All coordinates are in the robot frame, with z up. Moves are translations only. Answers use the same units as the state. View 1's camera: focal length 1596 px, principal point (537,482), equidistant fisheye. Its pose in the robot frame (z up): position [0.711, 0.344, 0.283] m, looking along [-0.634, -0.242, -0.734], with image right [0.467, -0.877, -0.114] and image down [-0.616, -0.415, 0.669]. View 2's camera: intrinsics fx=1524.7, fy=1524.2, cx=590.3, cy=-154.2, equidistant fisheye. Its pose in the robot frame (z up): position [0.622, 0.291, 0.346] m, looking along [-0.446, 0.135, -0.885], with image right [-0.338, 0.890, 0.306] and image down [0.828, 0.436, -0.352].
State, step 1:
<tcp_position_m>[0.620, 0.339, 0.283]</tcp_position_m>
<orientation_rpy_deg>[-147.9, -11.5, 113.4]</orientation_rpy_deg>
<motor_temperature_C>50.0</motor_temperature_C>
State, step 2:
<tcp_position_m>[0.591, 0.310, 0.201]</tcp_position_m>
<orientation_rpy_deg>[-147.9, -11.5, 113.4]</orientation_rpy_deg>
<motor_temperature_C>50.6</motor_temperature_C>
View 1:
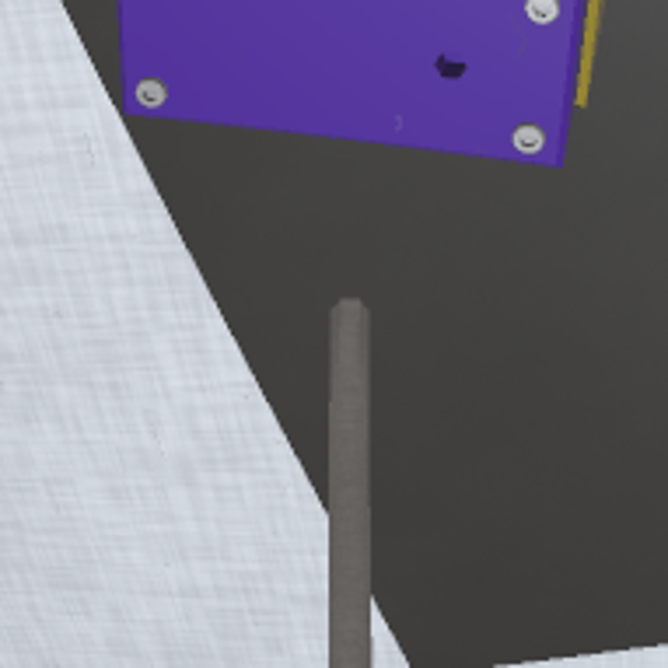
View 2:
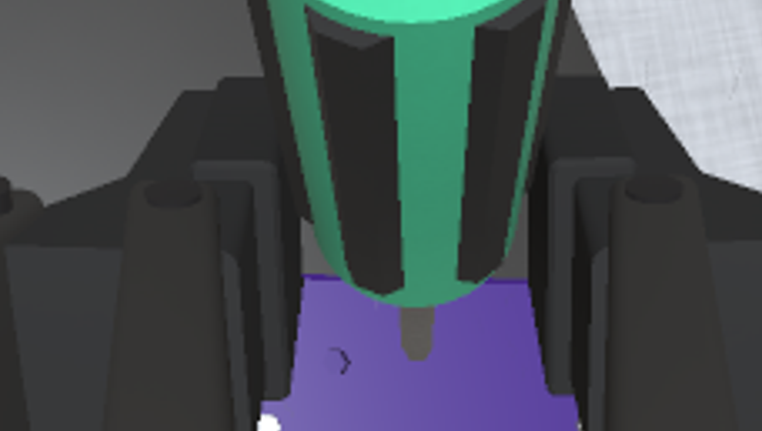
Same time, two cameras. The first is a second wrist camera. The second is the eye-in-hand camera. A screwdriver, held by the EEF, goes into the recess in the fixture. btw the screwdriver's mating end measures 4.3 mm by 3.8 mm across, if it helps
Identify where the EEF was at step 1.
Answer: [0.620, 0.339, 0.283]
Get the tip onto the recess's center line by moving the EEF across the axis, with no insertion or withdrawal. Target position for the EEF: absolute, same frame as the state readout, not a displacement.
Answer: [0.592, 0.308, 0.201]
